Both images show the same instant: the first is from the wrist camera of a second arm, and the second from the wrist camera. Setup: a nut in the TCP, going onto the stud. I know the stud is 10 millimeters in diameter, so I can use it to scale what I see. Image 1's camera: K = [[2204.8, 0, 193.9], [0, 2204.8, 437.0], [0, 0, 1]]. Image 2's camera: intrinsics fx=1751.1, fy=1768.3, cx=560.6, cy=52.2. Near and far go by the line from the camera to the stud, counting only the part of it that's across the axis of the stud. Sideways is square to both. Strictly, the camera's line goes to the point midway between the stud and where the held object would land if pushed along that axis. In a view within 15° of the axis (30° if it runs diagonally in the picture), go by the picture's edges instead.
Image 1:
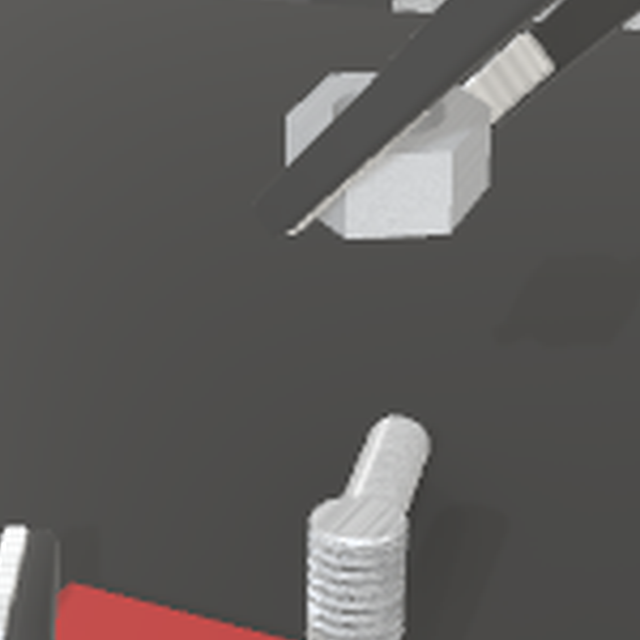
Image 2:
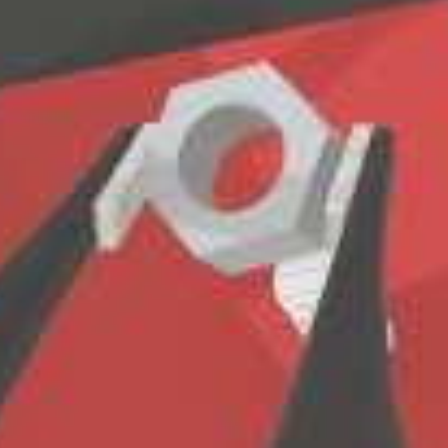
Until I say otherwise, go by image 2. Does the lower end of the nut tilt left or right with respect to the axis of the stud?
Right
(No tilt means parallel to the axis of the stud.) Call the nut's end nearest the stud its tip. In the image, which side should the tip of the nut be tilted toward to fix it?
Left
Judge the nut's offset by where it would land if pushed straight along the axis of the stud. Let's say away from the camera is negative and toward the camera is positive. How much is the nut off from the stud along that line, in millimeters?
+1.5 mm
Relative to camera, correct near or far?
Far
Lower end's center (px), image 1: x=387, y=194
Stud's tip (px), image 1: x=358, y=518
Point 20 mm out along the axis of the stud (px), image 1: x=365, y=331
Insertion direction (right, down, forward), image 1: [0.00, 0.90, 0.44]
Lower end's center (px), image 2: x=264, y=181
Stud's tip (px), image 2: x=316, y=276
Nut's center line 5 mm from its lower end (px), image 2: x=245, y=167
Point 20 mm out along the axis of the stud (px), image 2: x=281, y=217
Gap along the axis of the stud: 33.6 mm
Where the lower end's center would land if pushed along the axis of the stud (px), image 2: x=325, y=285
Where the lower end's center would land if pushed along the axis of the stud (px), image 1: x=374, y=517
